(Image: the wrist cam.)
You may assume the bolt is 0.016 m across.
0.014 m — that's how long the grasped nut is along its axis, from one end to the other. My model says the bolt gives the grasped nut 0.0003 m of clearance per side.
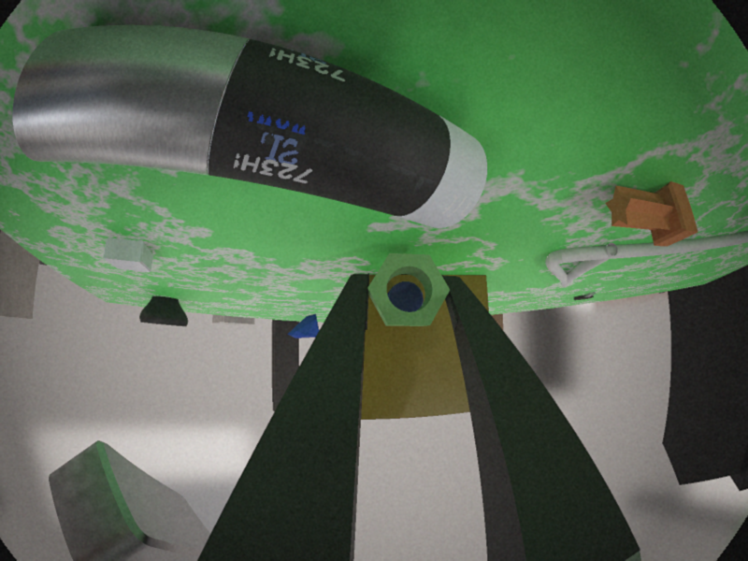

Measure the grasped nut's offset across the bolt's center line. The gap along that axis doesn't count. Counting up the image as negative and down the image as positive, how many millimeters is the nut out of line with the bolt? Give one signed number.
-1.0 mm
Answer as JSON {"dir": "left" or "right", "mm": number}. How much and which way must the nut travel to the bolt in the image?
{"dir": "right", "mm": 1.8}
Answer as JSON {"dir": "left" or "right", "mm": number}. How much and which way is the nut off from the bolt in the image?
{"dir": "left", "mm": 1.8}
